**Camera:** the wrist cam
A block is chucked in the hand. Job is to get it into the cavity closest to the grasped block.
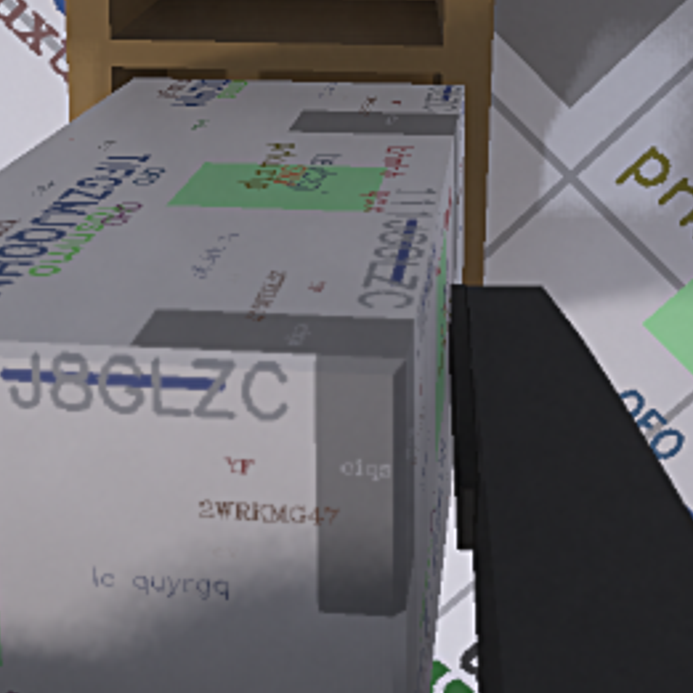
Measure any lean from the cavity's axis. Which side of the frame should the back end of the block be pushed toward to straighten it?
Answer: Right
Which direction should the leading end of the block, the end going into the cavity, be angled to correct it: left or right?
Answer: left
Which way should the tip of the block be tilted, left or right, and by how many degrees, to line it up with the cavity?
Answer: Left, 6 degrees
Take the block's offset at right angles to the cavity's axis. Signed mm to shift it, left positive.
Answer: 3.3 mm
